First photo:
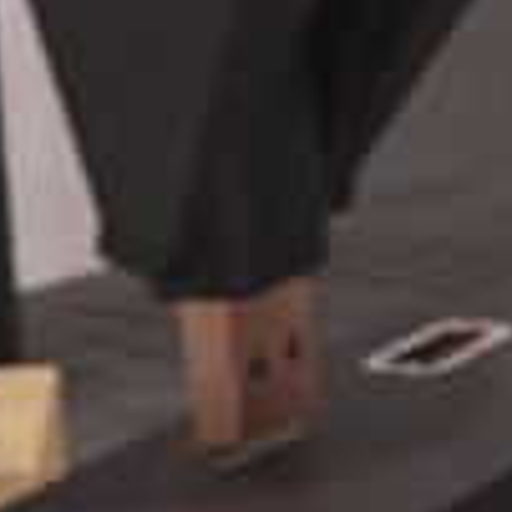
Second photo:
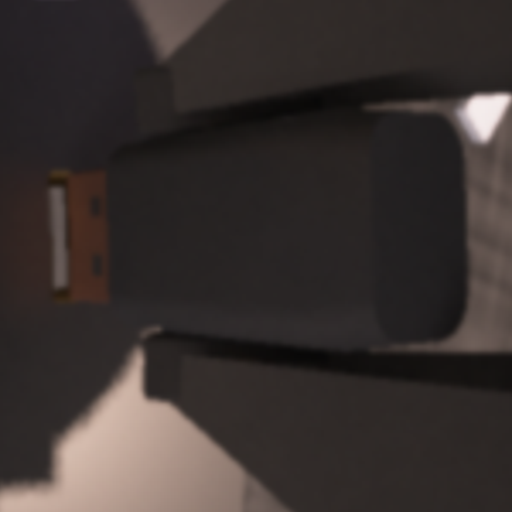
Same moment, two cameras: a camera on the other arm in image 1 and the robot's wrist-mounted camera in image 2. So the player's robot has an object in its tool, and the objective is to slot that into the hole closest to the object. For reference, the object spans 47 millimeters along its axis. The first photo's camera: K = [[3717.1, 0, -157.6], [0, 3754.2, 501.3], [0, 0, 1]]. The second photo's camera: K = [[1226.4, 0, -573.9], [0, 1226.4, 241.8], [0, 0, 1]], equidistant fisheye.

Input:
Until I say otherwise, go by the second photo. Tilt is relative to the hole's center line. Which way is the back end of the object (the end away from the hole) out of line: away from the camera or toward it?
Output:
Toward it
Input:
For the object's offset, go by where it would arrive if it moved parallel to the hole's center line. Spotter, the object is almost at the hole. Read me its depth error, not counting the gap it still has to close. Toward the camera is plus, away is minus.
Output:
-1.1 mm
